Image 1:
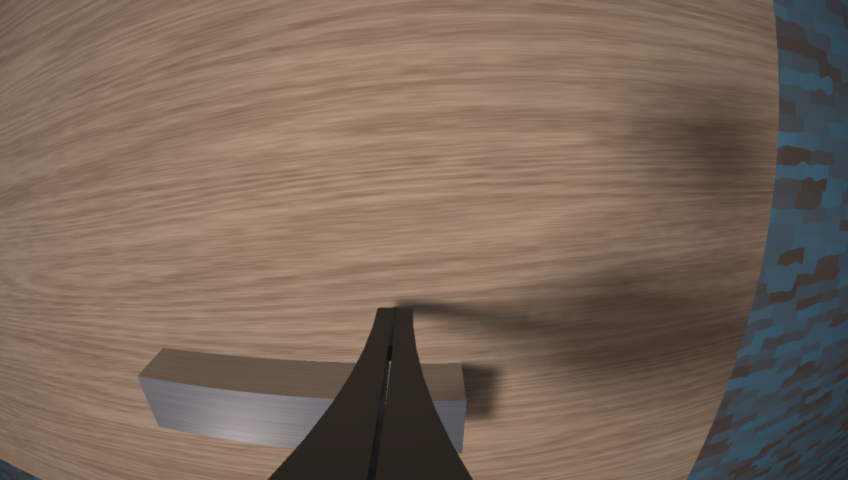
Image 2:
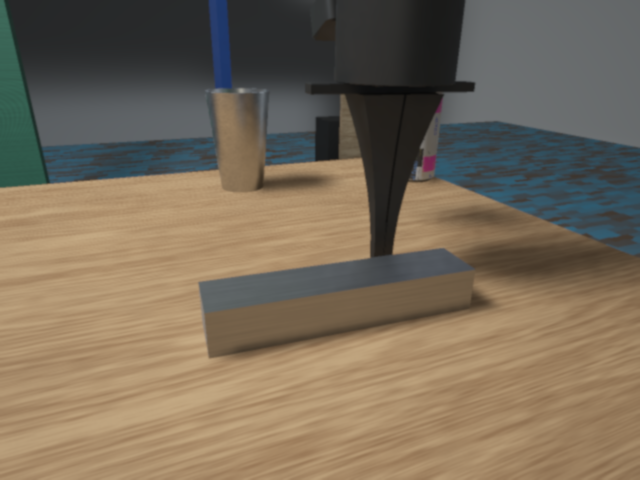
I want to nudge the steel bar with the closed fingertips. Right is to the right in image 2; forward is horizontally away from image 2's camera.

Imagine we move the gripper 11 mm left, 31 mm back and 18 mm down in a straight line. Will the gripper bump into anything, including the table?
Yes
